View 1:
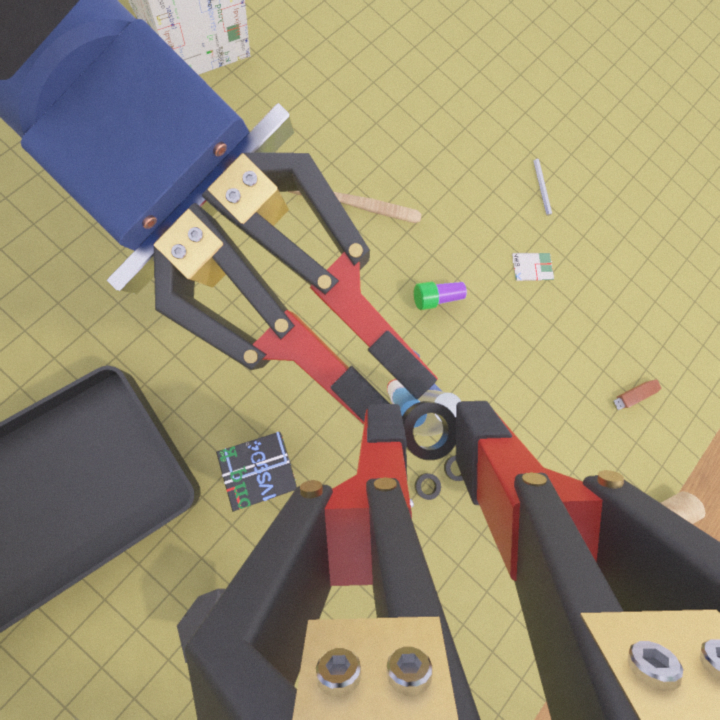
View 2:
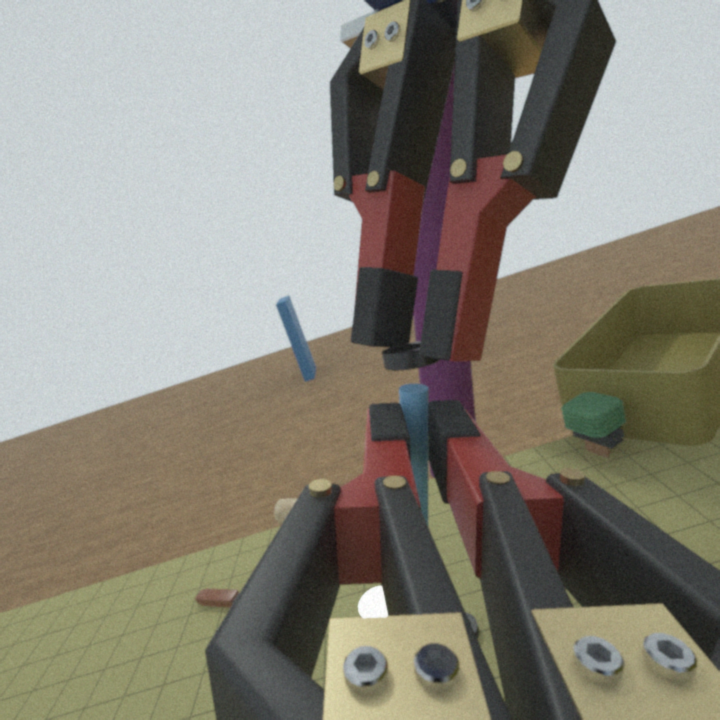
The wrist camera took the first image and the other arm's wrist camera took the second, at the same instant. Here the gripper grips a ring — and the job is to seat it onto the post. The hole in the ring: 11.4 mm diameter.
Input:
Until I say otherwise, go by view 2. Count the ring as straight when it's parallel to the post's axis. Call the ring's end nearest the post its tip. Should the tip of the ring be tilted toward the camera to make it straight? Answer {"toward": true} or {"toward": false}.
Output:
{"toward": false}
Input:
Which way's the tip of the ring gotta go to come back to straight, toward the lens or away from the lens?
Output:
Away
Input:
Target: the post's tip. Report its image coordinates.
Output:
(413, 388)
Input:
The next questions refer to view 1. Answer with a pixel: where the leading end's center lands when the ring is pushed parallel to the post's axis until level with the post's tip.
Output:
(423, 425)
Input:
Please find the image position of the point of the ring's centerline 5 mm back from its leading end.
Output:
(430, 431)
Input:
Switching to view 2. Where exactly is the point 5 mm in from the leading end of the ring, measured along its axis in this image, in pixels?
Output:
(409, 348)
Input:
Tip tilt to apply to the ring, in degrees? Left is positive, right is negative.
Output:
+9°
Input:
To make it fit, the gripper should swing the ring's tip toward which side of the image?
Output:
Left
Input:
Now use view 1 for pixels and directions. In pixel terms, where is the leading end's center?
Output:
(426, 428)
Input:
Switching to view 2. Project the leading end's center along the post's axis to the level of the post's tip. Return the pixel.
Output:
(412, 382)
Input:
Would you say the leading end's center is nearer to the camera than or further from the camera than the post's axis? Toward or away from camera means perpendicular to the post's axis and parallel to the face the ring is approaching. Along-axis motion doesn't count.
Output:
Further
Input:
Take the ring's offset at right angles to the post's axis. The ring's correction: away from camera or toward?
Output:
Toward the camera.
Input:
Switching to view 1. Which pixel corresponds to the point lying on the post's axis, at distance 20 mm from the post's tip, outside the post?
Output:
(419, 422)
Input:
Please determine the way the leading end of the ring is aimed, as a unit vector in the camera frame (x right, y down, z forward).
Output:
[-0.16, 0.00, 0.99]
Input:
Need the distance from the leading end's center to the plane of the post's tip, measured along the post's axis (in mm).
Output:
6.5 mm
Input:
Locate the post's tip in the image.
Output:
(413, 414)
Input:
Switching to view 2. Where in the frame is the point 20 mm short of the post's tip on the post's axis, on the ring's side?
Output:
(413, 325)
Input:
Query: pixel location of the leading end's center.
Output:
(412, 363)
